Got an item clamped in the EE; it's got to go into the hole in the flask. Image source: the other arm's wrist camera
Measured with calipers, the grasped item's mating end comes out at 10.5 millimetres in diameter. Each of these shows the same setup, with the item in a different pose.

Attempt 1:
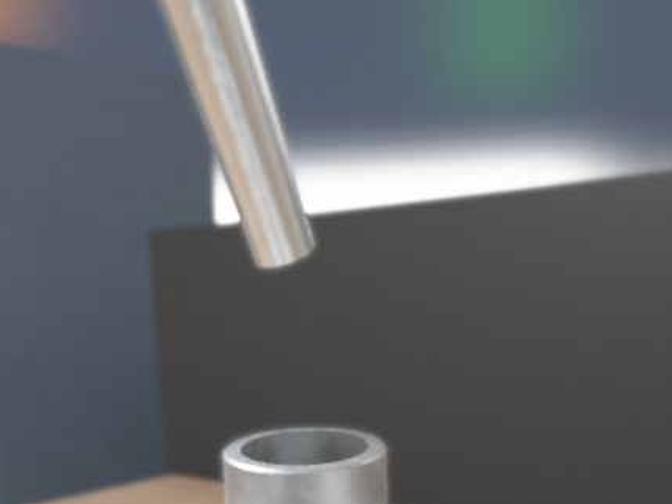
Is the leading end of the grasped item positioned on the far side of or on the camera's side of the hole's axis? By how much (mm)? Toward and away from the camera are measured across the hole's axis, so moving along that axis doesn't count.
5.6 mm to the far side
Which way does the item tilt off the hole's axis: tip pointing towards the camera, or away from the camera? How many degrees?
14° away
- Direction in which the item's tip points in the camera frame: [0.28, 0.86, 0.43]
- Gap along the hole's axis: 25.2 mm

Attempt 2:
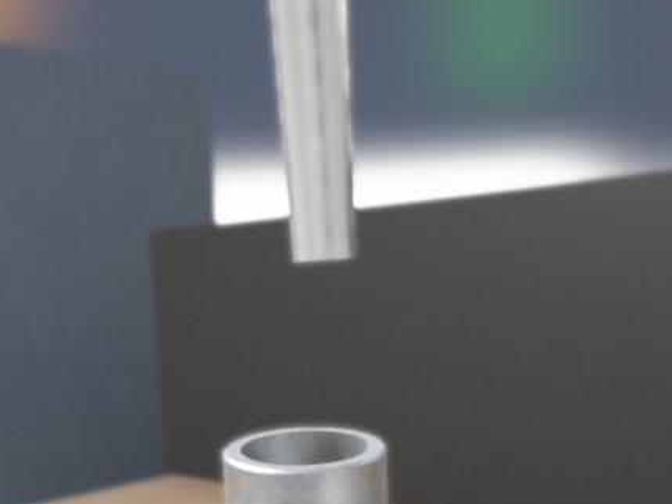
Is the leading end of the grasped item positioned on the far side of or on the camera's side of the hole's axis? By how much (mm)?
2.8 mm to the far side
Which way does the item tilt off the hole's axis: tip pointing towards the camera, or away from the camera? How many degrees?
5° towards
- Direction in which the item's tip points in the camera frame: [0.06, 0.99, 0.11]
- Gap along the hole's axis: 24.5 mm

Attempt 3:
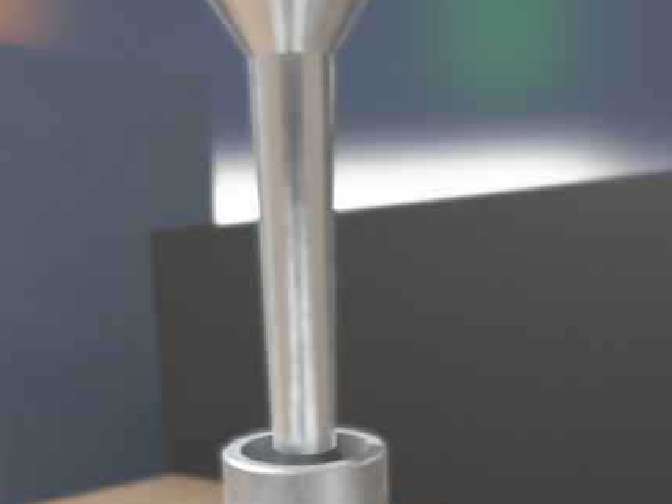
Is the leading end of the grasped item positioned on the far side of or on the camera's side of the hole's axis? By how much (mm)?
0.0 mm
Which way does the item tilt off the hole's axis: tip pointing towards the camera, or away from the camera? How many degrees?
0°
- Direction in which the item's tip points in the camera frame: [0.03, 0.98, 0.20]
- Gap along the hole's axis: 0.1 mm

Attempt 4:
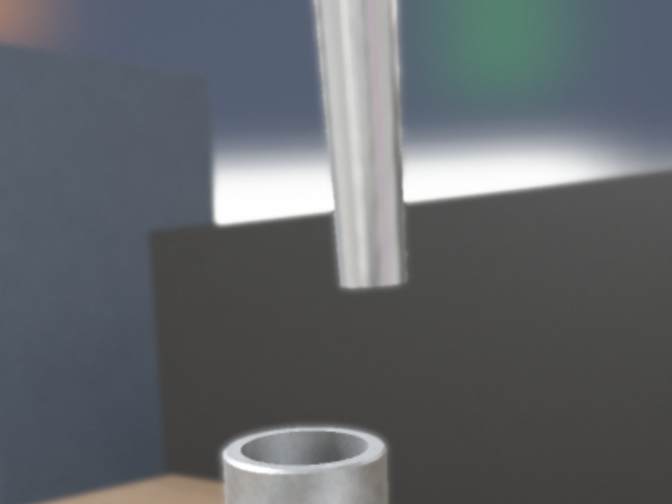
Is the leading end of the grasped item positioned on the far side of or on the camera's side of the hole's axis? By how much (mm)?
4.3 mm to the camera's side
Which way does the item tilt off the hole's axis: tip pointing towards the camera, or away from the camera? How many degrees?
2° towards
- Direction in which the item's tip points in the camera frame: [0.07, 0.98, 0.17]
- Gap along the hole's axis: 21.9 mm

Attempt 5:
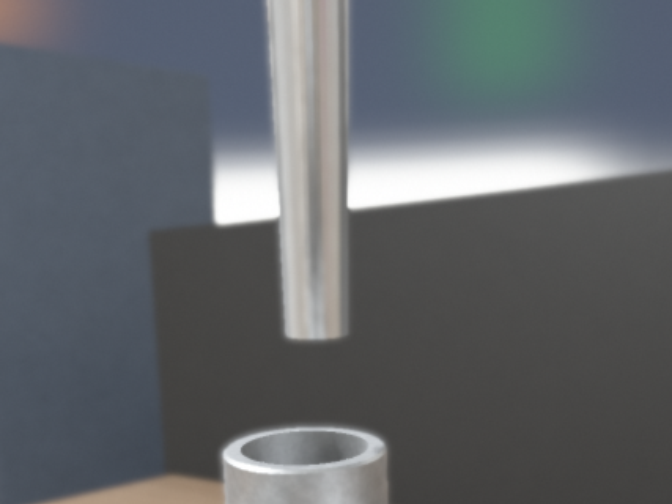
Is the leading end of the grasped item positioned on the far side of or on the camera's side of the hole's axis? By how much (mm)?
2.0 mm to the far side
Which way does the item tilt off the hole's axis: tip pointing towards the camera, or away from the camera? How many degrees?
0°
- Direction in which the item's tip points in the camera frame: [0.02, 0.98, 0.20]
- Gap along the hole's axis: 14.8 mm

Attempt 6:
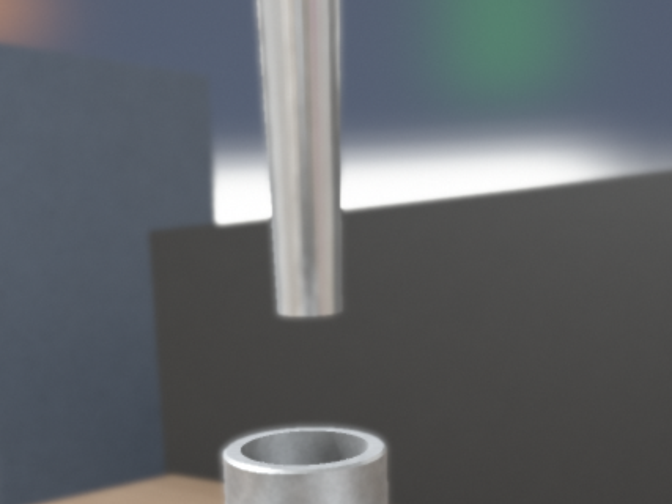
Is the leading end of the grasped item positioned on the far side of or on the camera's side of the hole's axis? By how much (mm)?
1.4 mm to the camera's side
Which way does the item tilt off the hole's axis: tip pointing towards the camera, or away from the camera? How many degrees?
0°
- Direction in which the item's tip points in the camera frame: [0.03, 0.98, 0.20]
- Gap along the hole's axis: 18.3 mm
